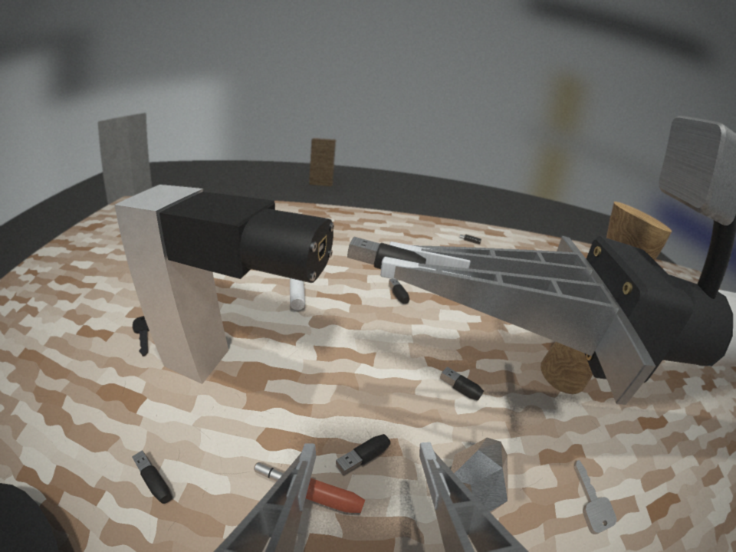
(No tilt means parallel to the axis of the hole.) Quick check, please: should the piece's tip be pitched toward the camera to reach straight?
No

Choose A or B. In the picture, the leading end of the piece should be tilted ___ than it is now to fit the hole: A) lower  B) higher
A

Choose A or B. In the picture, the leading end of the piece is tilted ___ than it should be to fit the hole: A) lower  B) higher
B

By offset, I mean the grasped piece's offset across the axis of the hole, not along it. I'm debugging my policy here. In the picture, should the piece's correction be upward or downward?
Downward
